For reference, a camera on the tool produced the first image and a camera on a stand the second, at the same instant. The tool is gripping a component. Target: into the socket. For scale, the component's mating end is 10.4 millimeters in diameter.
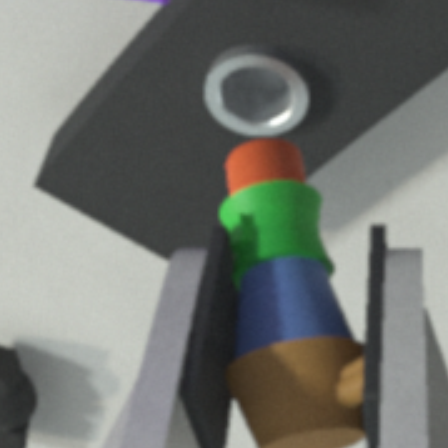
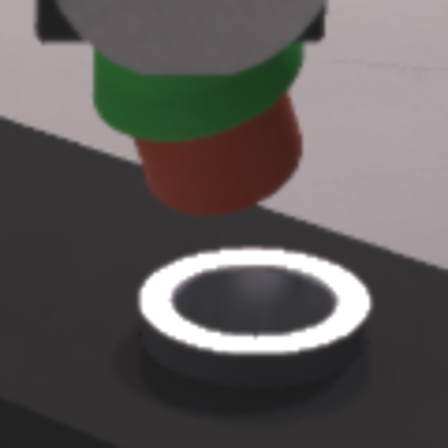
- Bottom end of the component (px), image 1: (263, 158)
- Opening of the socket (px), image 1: (255, 97)
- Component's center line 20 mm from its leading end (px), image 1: (284, 289)
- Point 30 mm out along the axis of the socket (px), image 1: (225, 252)
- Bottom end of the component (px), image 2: (226, 165)
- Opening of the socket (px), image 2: (254, 299)
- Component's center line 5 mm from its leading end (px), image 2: (208, 106)
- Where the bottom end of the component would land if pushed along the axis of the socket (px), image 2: (225, 316)
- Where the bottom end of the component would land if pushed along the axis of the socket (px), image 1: (272, 108)

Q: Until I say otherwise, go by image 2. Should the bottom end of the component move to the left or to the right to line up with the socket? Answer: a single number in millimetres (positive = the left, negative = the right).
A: -1.9

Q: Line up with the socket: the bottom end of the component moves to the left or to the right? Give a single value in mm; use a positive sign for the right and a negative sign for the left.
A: 1.9

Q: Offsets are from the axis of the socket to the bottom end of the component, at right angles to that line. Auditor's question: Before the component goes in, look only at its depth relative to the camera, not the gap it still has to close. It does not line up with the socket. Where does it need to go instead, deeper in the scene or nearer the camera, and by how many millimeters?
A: Deeper in the scene, 2.5 mm

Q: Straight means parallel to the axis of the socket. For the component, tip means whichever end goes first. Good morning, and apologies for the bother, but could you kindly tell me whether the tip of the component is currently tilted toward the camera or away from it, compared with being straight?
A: Away

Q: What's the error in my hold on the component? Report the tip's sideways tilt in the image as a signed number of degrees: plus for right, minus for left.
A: 13.8°

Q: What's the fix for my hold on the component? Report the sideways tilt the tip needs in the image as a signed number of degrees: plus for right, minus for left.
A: -13.8°
